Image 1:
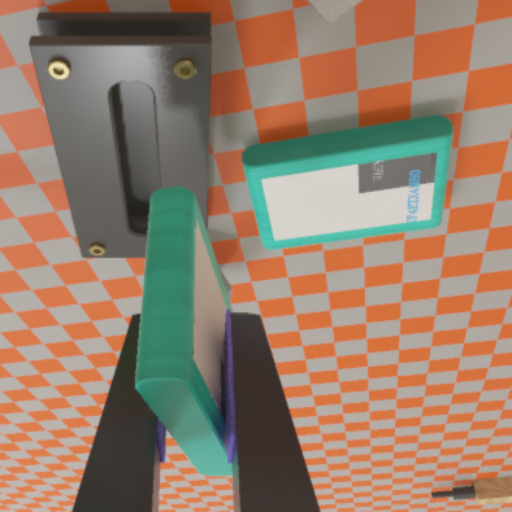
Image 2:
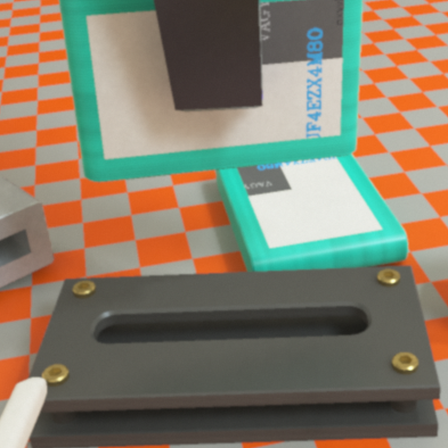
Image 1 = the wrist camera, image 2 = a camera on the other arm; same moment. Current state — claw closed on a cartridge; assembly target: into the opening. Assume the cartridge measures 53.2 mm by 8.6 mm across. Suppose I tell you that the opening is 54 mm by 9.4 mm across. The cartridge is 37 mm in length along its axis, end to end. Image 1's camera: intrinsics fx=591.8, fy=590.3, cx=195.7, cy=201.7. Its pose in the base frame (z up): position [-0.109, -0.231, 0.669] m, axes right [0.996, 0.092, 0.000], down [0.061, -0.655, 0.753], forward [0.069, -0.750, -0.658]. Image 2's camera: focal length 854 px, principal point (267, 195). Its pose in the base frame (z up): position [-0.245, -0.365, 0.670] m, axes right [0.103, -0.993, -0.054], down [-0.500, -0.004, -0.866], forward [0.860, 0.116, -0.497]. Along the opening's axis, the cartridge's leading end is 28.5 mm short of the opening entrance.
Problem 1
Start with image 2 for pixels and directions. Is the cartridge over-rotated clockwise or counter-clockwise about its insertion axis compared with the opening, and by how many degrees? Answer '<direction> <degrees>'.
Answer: counter-clockwise 12

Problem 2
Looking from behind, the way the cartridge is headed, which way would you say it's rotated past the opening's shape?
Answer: Counterclockwise.

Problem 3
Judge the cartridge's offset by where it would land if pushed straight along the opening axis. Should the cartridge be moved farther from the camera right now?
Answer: No

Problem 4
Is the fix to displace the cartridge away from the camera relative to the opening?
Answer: No

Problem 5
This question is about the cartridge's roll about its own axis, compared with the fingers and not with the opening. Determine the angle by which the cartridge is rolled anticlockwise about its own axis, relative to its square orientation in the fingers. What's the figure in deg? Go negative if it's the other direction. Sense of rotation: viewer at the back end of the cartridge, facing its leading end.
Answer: 12

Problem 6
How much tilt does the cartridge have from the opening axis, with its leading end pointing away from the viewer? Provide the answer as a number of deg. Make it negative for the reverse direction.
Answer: 1

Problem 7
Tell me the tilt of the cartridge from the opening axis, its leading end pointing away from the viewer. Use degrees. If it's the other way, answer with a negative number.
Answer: 1

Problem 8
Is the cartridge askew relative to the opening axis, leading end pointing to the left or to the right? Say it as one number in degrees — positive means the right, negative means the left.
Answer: -2

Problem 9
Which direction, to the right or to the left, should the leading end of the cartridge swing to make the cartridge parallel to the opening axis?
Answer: Right
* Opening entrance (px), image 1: (139, 170)
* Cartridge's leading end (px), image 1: (197, 263)
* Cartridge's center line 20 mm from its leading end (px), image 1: (196, 348)
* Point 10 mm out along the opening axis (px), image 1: (136, 199)
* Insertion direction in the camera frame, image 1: [0.00, -0.75, 0.66]
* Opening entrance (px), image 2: (230, 322)
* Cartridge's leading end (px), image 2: (222, 159)
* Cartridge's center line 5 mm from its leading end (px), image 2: (221, 136)
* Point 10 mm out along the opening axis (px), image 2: (226, 280)
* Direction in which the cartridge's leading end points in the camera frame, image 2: [0.02, 0.86, 0.51]
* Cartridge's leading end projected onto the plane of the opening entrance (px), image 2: (233, 278)
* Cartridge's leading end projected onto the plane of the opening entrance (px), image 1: (197, 170)
